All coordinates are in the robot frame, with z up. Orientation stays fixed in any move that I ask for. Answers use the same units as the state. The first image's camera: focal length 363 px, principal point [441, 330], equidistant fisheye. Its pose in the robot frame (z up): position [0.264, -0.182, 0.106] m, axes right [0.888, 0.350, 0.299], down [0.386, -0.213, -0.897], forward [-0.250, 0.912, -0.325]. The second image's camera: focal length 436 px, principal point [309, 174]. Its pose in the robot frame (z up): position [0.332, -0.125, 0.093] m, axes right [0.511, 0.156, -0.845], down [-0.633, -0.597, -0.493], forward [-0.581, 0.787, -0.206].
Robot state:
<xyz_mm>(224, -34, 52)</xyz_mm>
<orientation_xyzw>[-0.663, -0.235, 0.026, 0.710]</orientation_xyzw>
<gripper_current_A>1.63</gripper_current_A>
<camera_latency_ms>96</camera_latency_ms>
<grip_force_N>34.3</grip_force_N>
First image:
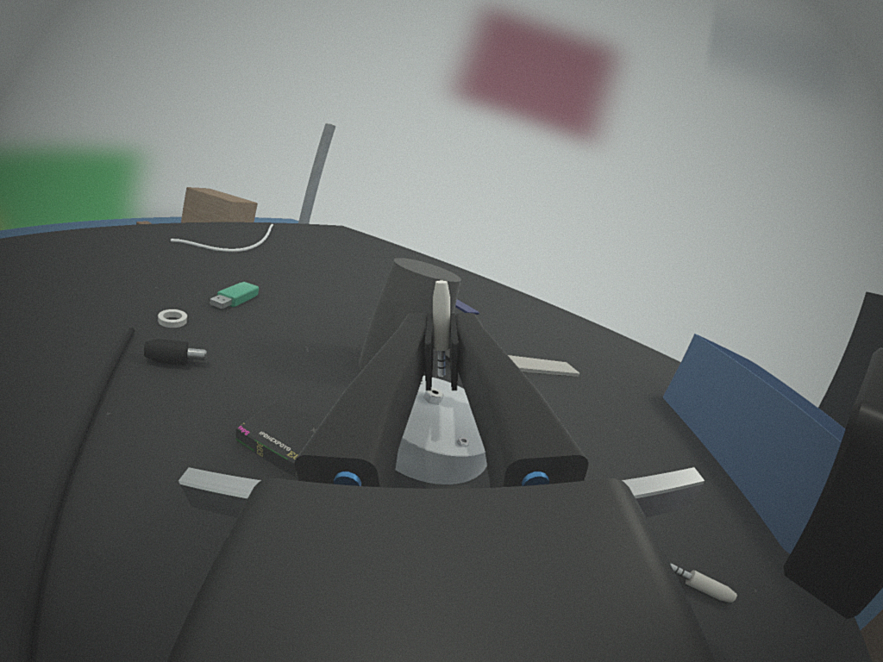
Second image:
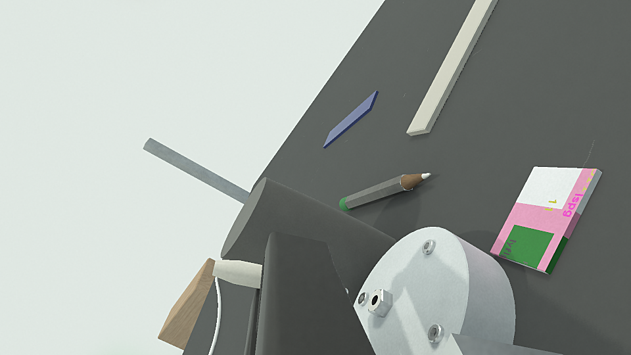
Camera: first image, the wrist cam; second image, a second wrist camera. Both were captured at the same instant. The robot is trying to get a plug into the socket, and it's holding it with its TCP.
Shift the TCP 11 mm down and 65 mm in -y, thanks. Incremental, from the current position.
(0, -65, -11)
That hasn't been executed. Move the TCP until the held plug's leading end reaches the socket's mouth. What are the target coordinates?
(223, -30, 40)
